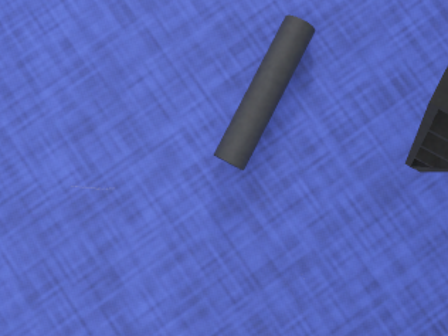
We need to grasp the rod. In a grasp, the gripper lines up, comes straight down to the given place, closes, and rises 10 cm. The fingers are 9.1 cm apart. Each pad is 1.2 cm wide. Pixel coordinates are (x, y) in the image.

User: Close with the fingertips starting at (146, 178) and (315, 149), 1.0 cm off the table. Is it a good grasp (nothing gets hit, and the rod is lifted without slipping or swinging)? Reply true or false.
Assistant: false
